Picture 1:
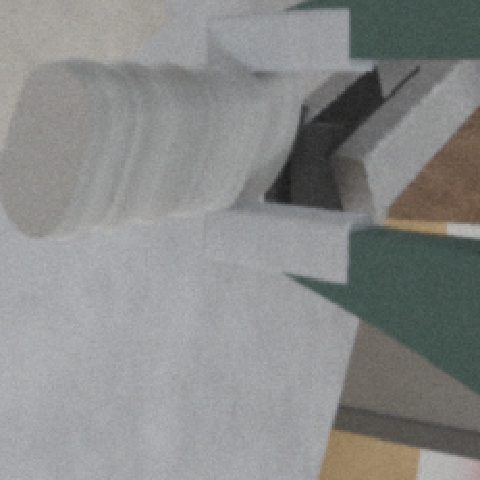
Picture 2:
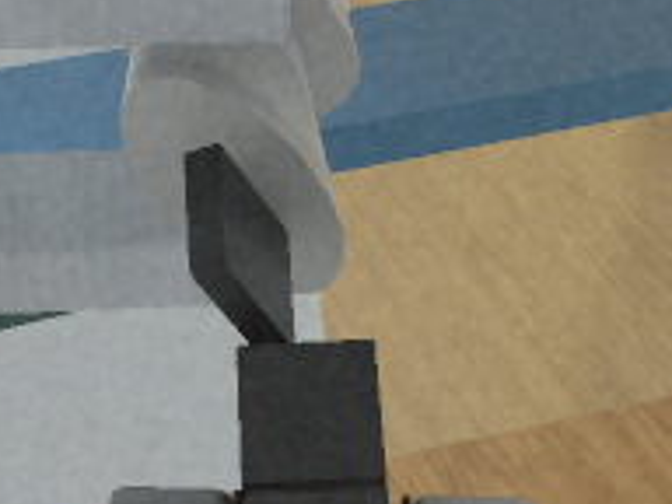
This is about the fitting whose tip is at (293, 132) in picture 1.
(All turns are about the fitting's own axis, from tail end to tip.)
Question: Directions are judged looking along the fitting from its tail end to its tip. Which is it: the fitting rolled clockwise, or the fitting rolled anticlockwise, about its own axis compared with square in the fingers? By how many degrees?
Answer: 23 degrees clockwise
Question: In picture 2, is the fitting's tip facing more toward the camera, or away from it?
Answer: Toward
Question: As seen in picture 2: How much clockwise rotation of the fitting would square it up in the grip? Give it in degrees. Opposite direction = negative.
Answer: 23
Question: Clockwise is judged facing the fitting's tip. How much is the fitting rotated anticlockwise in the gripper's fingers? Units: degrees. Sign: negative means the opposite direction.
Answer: 23
